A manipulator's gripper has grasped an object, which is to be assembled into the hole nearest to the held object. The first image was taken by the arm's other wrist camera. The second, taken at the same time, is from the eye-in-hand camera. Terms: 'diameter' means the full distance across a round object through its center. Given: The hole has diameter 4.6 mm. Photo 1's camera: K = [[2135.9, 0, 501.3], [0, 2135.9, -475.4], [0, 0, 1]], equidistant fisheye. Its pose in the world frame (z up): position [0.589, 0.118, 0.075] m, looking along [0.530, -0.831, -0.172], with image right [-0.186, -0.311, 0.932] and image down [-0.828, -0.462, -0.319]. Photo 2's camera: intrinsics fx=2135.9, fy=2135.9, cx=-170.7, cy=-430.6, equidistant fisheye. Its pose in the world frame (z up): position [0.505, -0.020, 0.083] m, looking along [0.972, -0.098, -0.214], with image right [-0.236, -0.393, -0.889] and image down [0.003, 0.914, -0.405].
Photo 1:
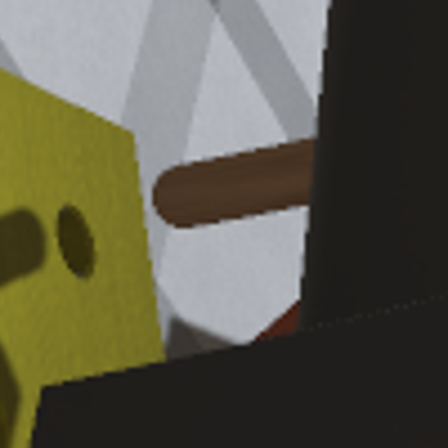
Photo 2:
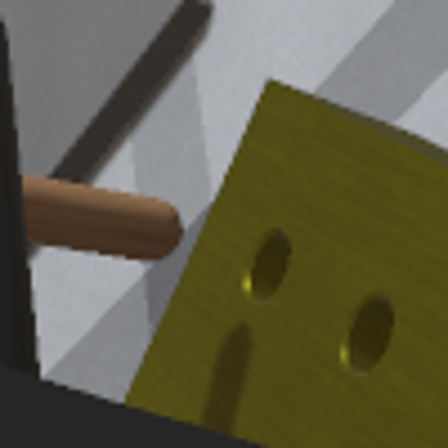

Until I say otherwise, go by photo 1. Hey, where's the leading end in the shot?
(157, 201)
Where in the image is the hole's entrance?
(76, 242)
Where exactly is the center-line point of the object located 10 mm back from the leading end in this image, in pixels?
(290, 175)
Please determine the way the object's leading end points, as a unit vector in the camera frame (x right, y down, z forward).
[-0.89, 0.31, 0.33]
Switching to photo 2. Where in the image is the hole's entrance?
(266, 266)
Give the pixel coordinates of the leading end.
(177, 234)
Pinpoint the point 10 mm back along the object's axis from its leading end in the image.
(40, 211)
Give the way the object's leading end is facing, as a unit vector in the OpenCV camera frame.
[0.91, 0.28, 0.31]
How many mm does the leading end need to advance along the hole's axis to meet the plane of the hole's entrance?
6 mm
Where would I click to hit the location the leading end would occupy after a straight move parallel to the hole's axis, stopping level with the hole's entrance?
(257, 261)
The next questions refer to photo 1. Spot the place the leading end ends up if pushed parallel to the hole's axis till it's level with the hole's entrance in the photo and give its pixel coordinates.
(72, 222)
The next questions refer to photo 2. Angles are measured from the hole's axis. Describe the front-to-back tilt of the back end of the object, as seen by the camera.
Leaning toward the camera
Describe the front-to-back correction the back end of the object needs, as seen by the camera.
Leaning away from the camera
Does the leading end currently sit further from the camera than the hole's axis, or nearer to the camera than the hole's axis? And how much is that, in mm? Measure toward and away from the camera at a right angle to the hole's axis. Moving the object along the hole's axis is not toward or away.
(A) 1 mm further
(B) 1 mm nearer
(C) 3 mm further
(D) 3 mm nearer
A
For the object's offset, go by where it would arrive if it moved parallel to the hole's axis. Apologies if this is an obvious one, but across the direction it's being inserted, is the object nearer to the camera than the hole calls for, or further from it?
further
